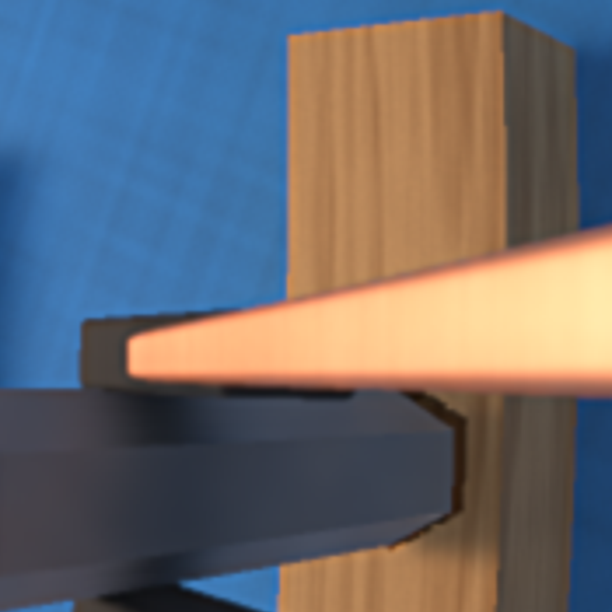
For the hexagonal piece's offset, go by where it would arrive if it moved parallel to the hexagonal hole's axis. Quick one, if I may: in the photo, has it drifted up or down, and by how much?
Down, 0.8 mm
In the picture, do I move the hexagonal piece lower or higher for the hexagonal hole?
Move it higher in the picture.
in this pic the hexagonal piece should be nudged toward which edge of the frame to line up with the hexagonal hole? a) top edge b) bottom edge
a
